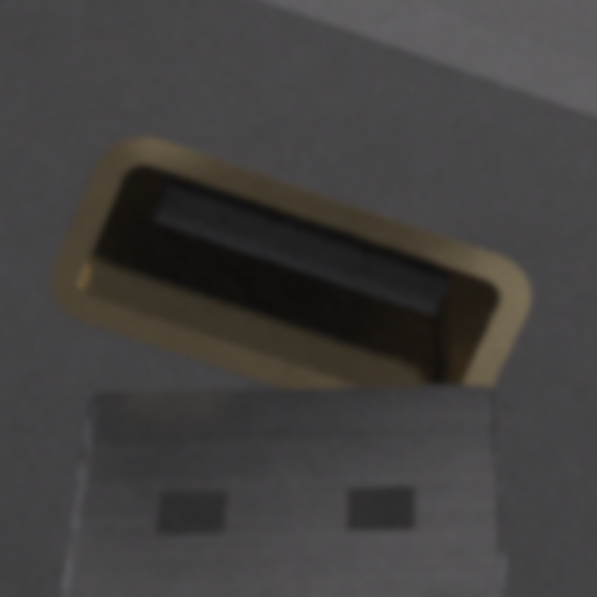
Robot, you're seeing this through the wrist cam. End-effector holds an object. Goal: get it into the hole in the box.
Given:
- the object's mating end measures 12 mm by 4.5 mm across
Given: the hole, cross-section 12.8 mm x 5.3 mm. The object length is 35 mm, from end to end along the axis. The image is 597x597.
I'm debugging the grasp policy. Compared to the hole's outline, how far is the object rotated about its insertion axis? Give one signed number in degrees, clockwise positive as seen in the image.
-22°
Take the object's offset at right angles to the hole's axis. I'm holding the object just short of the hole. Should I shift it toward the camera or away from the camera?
I should shift it toward the camera.
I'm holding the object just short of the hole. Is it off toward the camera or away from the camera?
It's off away from the camera.
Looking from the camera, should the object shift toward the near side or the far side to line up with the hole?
Near side
